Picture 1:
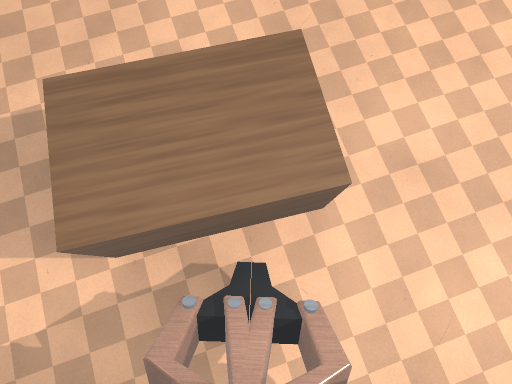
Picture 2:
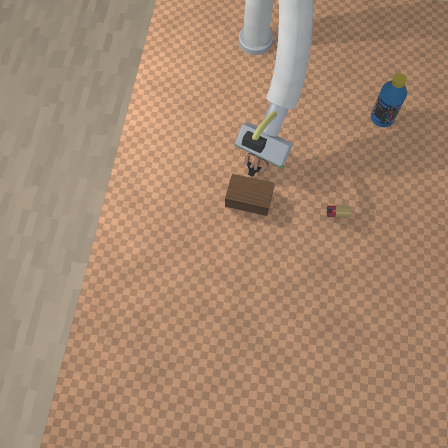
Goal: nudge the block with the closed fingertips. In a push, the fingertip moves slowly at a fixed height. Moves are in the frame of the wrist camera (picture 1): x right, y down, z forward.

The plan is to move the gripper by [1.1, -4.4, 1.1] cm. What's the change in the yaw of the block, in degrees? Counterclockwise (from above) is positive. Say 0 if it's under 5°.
23
